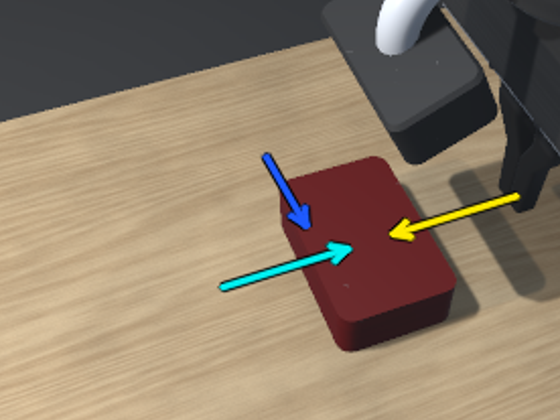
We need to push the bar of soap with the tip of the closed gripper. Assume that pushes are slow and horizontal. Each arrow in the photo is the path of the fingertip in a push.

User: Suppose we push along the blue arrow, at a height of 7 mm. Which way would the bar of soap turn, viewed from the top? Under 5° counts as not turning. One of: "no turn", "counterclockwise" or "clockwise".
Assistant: counterclockwise
